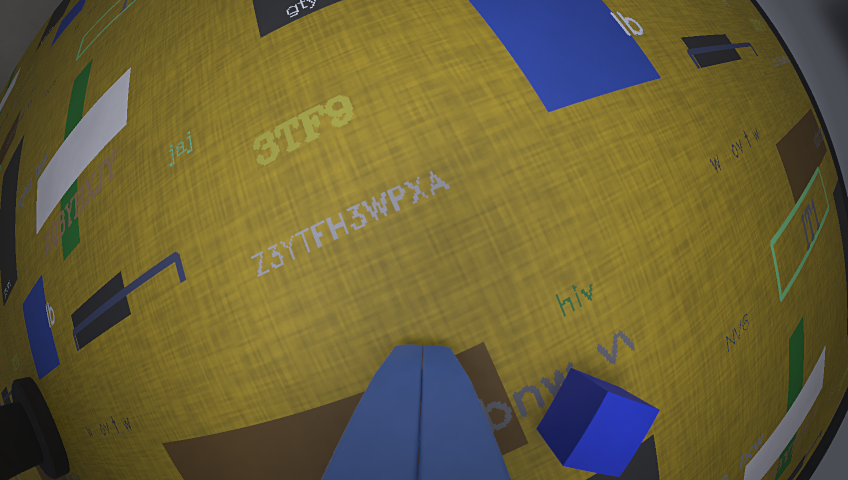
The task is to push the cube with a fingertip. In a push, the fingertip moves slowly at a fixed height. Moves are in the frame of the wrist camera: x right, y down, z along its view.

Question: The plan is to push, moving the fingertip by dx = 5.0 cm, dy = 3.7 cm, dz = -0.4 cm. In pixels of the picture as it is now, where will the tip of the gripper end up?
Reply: (569, 442)

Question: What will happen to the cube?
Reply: It slides, and turns counterclockwise by about 70° (seen from above).

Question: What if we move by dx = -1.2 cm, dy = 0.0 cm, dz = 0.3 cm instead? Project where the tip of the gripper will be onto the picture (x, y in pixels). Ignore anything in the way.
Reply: (383, 345)
